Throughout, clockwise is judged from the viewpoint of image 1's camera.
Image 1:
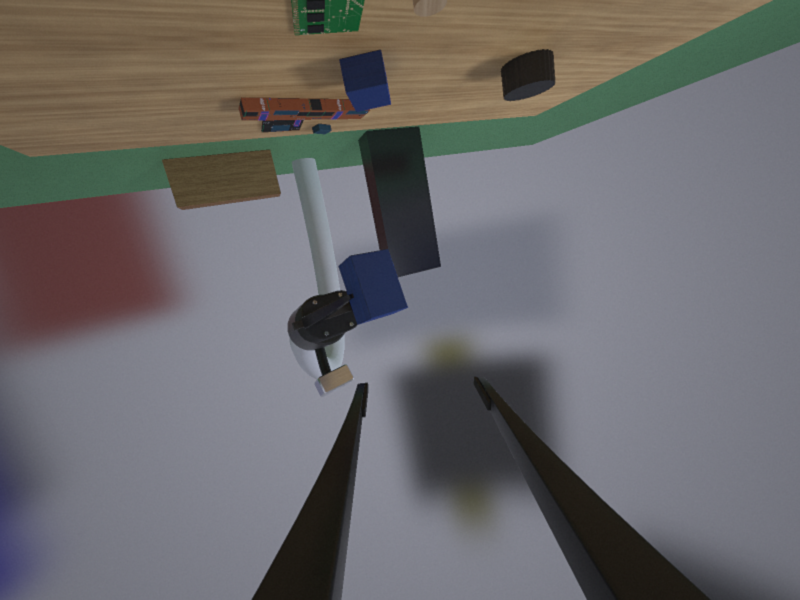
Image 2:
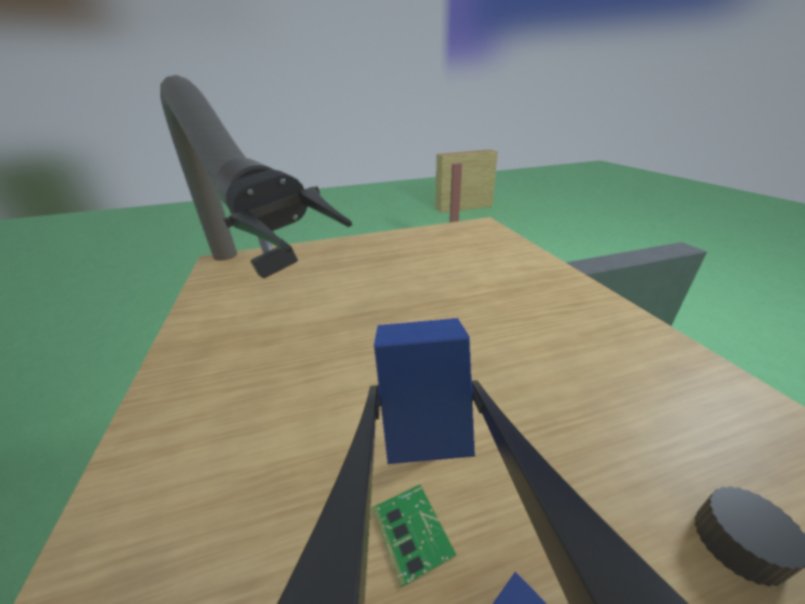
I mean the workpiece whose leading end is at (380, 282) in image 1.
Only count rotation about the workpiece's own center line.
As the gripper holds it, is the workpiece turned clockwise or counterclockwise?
Clockwise
